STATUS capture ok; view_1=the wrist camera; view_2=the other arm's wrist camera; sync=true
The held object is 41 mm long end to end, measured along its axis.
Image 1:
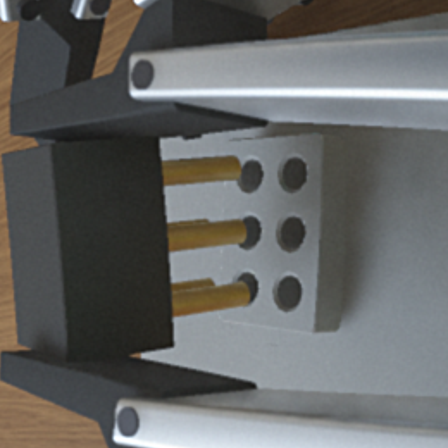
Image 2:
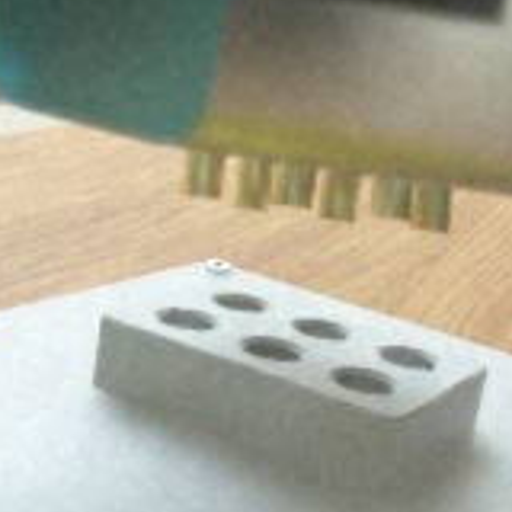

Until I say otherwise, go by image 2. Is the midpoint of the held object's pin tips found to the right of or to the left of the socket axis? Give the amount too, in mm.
0.7 mm left
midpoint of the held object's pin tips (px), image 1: (222, 230)
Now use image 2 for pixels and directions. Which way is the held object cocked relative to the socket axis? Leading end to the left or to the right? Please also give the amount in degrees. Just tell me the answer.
1° right
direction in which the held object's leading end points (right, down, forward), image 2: [-0.15, 0.99, -0.04]
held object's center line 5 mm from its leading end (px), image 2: (321, 171)
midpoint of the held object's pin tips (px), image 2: (314, 214)
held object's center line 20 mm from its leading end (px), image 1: (134, 240)
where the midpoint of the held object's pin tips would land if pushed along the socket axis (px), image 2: (293, 338)
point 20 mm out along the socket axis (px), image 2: (327, 175)
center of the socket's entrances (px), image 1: (268, 231)
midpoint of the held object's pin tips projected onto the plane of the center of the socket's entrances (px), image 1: (270, 234)
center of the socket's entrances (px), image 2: (298, 338)
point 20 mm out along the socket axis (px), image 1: (204, 226)
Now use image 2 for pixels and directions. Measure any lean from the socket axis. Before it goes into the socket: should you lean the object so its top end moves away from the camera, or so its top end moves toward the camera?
toward
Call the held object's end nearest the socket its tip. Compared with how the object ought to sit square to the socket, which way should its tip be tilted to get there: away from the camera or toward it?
Away from the camera
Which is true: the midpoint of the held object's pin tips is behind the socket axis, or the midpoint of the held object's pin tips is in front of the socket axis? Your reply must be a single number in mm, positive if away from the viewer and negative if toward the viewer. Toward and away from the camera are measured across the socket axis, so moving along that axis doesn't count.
-0.3
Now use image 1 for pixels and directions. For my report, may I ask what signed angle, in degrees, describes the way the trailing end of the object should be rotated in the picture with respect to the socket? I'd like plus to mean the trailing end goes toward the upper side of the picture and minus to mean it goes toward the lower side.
+9°
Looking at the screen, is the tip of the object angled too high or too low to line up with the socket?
Too high
